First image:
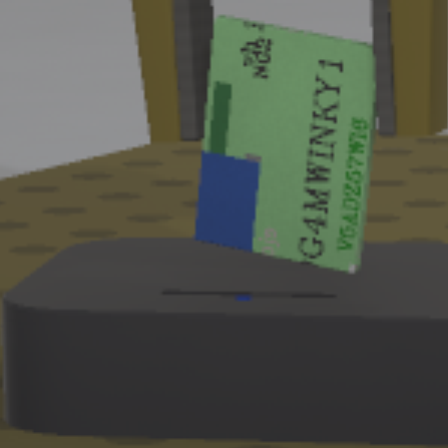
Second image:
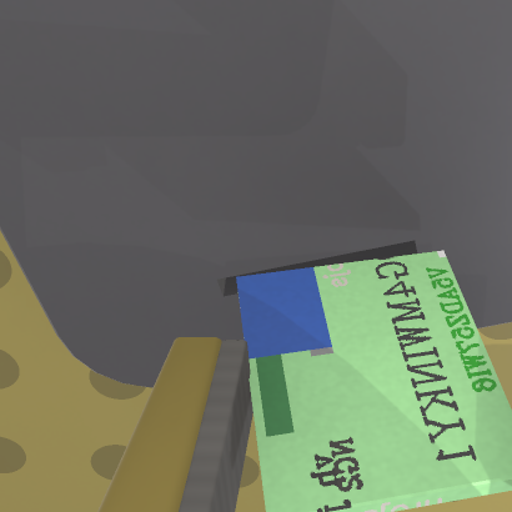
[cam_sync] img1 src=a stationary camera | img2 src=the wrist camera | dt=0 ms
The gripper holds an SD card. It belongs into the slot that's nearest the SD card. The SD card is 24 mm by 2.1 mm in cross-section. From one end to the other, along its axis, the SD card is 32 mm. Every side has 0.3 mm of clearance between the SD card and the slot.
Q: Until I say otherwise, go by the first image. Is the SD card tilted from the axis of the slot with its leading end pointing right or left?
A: left
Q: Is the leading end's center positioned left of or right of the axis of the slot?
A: right
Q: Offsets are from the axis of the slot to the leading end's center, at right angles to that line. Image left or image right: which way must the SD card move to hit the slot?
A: Image left
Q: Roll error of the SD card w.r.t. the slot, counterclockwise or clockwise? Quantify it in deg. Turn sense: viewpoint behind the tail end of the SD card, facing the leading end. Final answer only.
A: 11° clockwise
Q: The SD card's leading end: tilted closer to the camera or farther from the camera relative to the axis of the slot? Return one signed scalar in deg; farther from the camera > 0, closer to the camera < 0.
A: 8
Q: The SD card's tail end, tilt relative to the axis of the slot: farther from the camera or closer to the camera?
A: closer
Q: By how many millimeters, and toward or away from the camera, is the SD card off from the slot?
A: 2.1 mm away from the camera.
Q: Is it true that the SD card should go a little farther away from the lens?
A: No
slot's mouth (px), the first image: [248, 294]
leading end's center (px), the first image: [276, 255]
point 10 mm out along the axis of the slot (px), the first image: [247, 223]
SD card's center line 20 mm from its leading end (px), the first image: [290, 116]
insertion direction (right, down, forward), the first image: [0.00, 0.97, 0.24]
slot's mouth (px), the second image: [317, 268]
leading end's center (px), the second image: [341, 269]
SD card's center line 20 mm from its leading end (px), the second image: [377, 399]
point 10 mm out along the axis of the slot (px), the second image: [317, 320]
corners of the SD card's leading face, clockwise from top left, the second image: [236, 275], [443, 249], [442, 263], [237, 289]
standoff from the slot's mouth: 5.1 mm
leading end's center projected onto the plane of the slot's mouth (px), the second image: [340, 244]
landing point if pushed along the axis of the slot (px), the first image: [276, 290]
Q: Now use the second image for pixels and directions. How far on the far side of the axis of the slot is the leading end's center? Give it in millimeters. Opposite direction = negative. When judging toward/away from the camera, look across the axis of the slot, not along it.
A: -3.5
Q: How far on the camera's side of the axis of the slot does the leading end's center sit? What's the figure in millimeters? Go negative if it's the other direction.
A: 3.5
